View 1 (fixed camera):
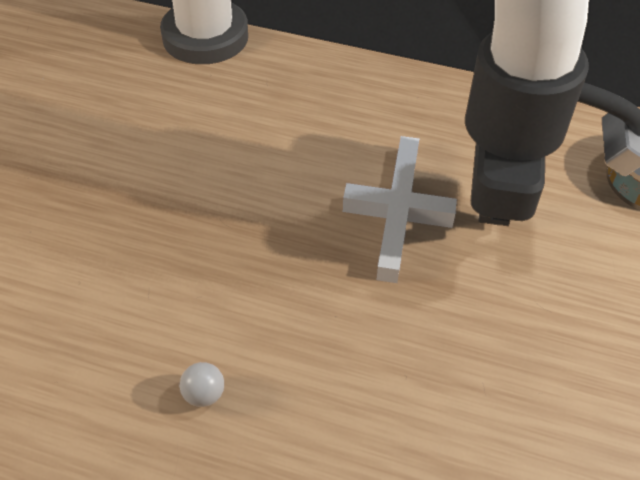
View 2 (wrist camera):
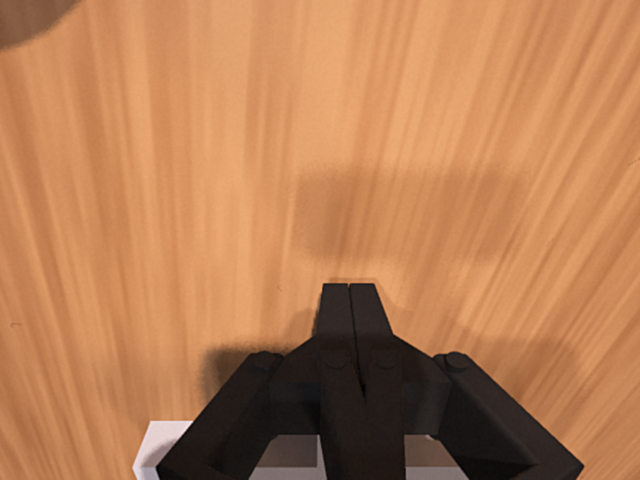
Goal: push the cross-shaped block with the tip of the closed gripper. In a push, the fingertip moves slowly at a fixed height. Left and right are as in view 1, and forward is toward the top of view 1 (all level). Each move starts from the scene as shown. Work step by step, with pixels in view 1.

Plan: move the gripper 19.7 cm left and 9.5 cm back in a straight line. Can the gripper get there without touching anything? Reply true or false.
Path of the gripper's tip: (489, 217) to (250, 309)
Height above the table: 1.0 cm to 1.0 cm
After 2.5 cm, a finger hits the cross-shaped block at (453, 220).
Answer: false

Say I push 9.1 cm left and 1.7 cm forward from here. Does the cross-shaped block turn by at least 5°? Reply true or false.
Center of mass: (399, 205)
Path: (489, 217) to (381, 201)
Looking along the push, its line passes 0.1 cm right of the center of mass.
That leaves almost no lever to turn it.
Answer: false

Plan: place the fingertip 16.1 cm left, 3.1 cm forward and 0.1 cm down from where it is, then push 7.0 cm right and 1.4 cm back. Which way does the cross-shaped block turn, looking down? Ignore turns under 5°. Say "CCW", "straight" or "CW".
Center of mass: (399, 205)
Path: (299, 189) to (381, 202)
The line of the push goes through the center of mass.
That leaves almost no lever to turn it.
Answer: straight
